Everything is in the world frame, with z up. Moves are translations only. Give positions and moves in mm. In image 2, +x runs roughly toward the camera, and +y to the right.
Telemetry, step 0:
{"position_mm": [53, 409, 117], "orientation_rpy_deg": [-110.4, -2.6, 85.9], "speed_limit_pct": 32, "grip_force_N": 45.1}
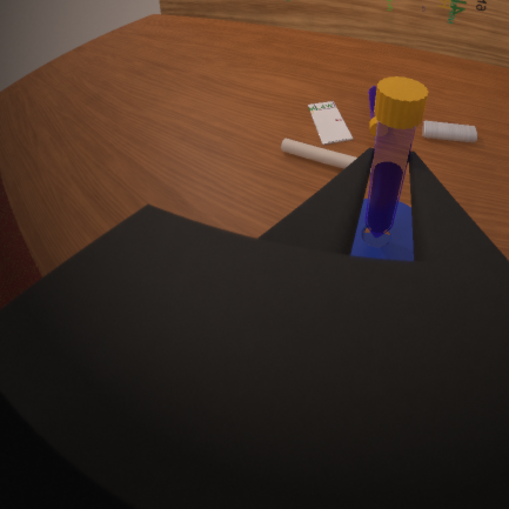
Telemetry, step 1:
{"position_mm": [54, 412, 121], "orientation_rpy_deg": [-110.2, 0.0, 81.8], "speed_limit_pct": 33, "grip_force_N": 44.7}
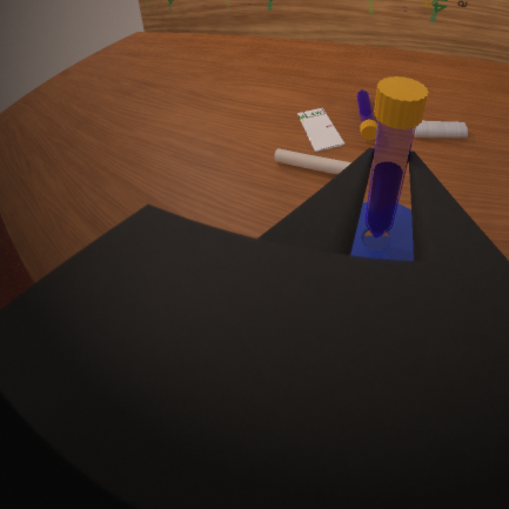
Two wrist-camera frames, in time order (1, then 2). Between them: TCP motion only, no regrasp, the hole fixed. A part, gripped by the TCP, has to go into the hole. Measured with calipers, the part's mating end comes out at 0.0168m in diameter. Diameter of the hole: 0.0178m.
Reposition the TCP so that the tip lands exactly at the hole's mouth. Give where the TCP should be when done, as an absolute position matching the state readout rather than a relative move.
[51, 413, 114]
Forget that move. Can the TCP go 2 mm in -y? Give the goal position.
[54, 410, 121]
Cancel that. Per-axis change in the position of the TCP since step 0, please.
[1, 3, 4]
